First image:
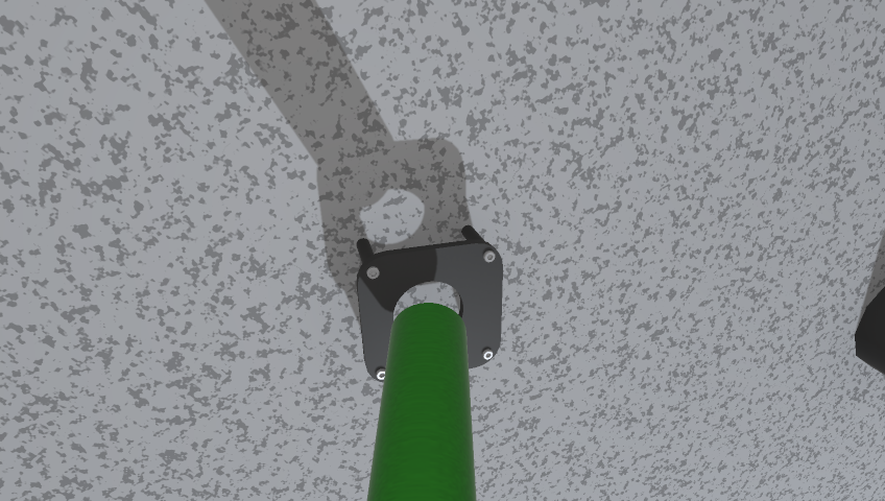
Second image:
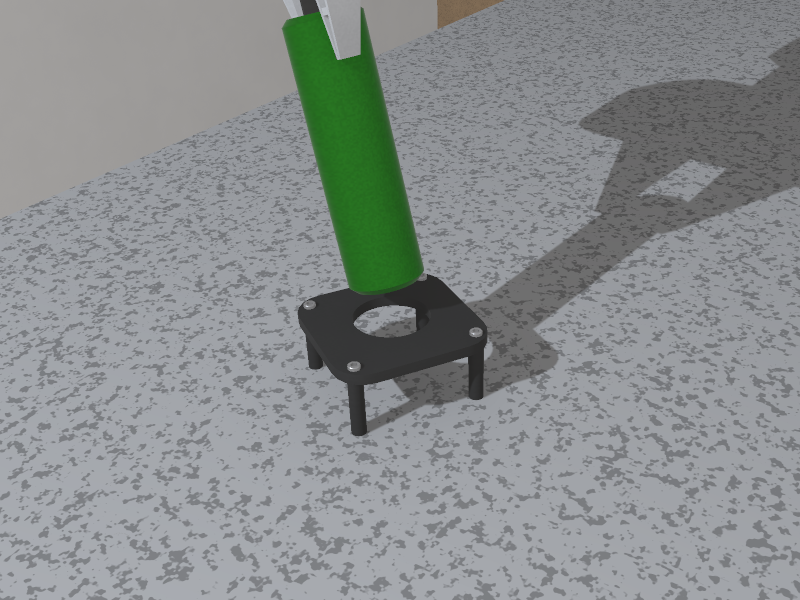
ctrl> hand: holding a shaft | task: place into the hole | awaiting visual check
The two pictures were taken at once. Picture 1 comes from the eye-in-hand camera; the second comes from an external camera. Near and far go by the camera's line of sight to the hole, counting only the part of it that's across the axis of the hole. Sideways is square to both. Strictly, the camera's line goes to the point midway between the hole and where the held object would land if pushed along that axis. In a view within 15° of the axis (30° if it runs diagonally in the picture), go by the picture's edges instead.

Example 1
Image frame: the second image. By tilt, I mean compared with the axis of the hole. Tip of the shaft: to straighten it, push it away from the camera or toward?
Away
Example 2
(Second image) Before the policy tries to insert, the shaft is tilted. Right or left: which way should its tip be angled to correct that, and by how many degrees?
Left, 10 degrees
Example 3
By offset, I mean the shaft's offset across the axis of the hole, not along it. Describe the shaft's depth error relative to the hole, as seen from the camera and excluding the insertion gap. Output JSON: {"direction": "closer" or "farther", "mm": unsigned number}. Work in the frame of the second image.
{"direction": "farther", "mm": 3}
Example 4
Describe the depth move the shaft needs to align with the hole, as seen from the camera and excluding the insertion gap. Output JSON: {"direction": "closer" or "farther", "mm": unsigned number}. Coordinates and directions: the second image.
{"direction": "closer", "mm": 3}
